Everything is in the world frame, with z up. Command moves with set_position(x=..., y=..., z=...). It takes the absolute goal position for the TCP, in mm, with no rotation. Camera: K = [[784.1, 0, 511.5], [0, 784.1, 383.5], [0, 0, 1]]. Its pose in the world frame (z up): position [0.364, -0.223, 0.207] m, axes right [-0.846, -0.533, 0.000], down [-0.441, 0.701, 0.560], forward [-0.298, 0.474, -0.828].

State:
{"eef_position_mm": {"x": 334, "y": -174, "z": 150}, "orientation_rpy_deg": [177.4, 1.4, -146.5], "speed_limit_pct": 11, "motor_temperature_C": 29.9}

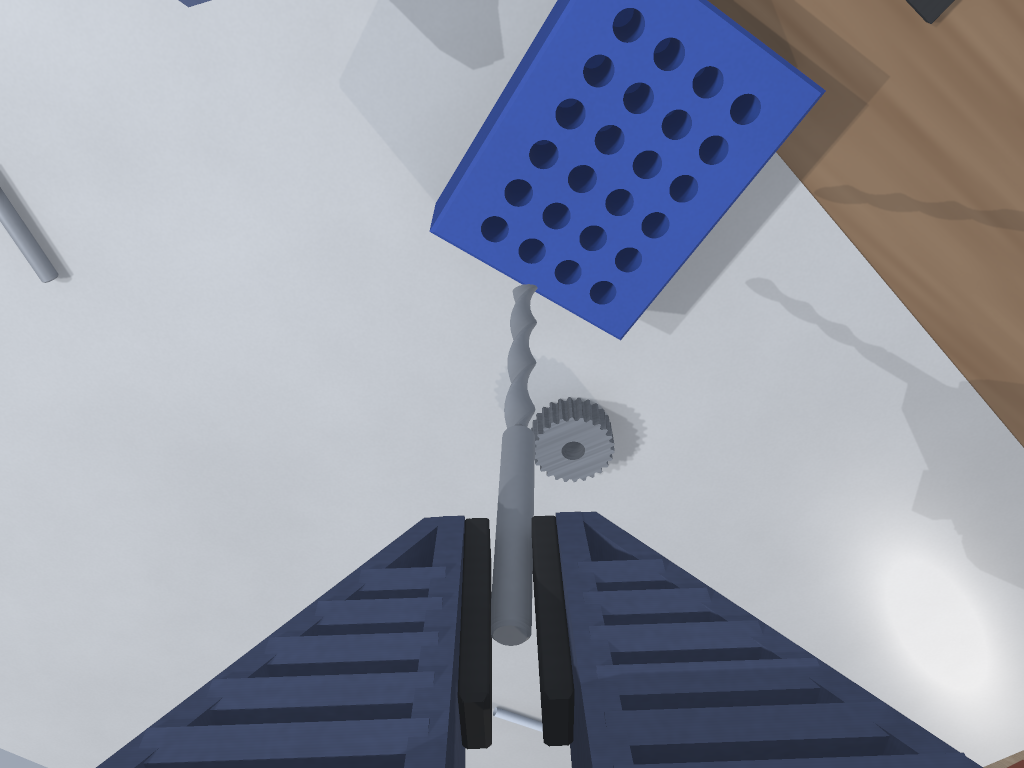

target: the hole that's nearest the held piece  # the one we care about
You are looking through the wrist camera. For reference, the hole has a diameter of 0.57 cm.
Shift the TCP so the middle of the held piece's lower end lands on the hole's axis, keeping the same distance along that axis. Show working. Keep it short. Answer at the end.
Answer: Now at {"x": 334, "y": -174, "z": 150}
Move by {"x": 1, "y": 0, "z": 0}
x: 334 + 1 = 335
y: -174 + 0 = -174
z: 150 + 0 = 150
So: set_position(x=335, y=-174, z=150)
